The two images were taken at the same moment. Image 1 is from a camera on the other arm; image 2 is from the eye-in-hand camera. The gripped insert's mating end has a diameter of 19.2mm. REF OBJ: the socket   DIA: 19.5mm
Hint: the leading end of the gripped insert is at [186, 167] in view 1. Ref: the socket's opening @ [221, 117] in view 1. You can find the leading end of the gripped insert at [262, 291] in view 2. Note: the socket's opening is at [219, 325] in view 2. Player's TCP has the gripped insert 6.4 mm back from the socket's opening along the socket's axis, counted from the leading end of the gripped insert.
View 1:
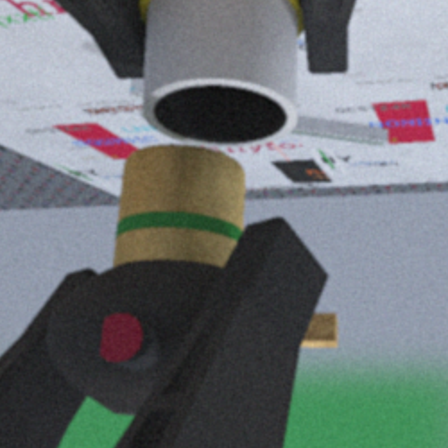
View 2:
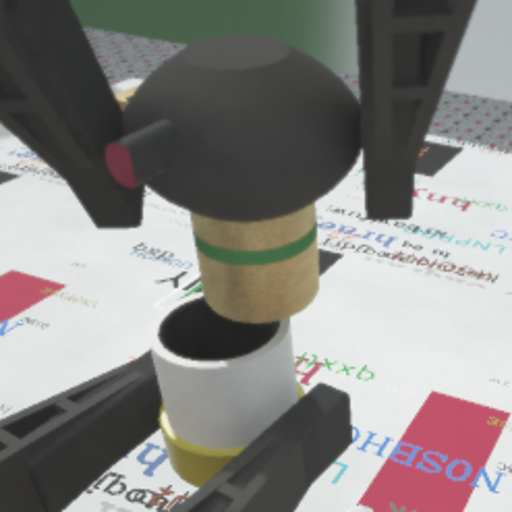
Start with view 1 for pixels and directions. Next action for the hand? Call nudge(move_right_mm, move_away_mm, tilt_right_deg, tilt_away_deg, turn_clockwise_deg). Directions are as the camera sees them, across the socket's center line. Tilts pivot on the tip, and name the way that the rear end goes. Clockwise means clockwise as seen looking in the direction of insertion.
nudge(5.2, -6.1, 2, 0, 0)
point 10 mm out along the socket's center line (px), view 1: [219, 176]
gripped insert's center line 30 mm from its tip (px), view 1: [171, 354]
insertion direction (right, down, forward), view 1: [-0.02, -0.96, 0.30]
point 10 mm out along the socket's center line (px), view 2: [211, 274]
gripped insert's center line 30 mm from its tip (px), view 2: [242, 113]
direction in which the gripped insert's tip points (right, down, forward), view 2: [0.00, 0.76, 0.65]
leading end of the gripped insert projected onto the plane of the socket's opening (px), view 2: [266, 323]
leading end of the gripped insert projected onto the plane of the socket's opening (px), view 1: [187, 131]

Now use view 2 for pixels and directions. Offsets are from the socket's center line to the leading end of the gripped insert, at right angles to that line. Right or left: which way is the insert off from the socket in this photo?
It's off to the right.

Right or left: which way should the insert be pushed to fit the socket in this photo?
It should be pushed to the left.
